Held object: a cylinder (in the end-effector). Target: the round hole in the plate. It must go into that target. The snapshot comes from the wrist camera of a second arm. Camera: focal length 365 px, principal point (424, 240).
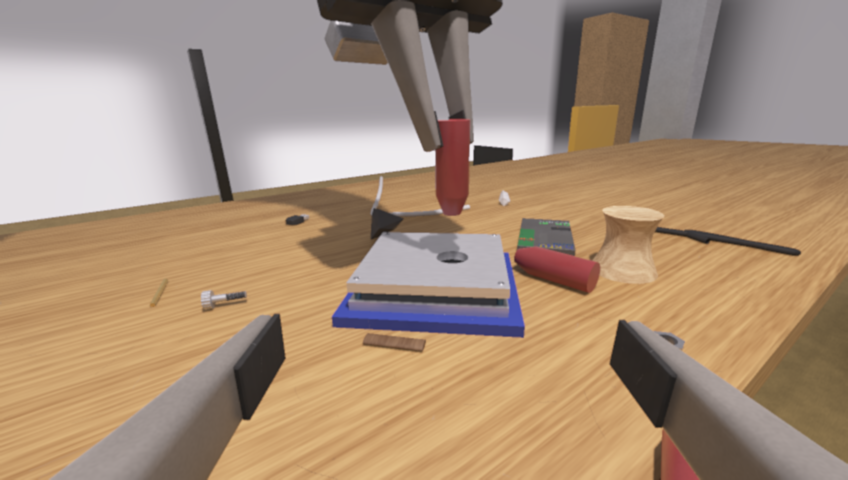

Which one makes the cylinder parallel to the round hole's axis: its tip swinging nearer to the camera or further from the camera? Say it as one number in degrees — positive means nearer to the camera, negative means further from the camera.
0
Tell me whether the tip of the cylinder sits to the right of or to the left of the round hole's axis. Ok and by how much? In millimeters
Left, 0.2 mm
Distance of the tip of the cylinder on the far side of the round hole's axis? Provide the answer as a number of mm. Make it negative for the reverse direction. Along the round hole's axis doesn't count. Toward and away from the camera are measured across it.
1.5
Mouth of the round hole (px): (452, 257)
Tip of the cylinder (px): (452, 213)
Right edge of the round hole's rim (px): (468, 257)
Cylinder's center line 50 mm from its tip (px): (452, 146)
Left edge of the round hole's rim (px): (436, 257)
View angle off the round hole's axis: 67°
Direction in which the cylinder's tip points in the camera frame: [0.02, 0.94, 0.34]
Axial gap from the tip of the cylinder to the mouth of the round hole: 35.3 mm
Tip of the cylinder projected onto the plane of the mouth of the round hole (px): (452, 256)
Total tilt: 0°
